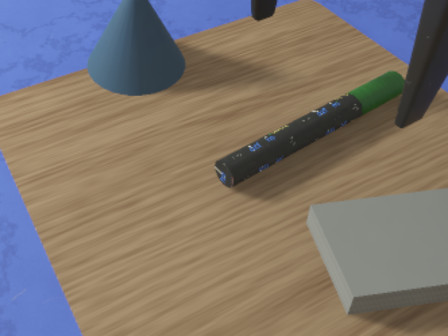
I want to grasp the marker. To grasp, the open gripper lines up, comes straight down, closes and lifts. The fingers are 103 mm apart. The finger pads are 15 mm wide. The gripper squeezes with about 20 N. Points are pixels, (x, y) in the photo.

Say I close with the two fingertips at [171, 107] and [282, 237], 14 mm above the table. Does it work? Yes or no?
No
